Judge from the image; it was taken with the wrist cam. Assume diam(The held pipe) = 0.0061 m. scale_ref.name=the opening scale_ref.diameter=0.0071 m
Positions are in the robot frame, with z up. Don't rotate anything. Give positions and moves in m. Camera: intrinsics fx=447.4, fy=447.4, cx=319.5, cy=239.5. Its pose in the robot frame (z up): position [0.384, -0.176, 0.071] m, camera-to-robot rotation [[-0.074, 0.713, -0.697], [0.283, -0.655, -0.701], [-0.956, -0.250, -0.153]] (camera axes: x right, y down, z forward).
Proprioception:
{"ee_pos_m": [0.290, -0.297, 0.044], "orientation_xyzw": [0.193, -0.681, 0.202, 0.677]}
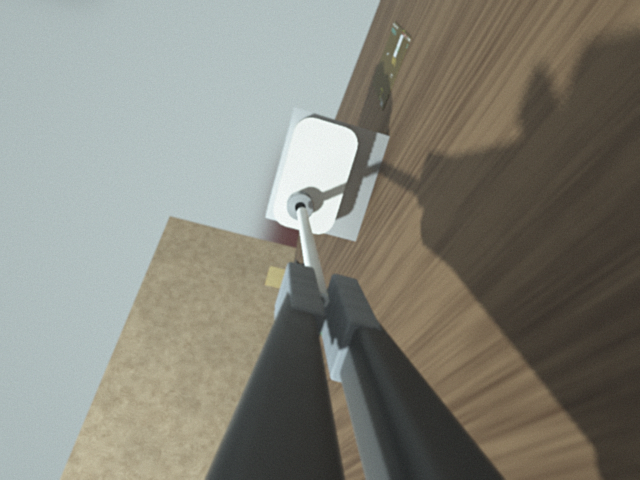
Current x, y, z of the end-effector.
[0.290, -0.297, 0.044]
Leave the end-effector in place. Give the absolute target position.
[0.290, -0.297, 0.044]
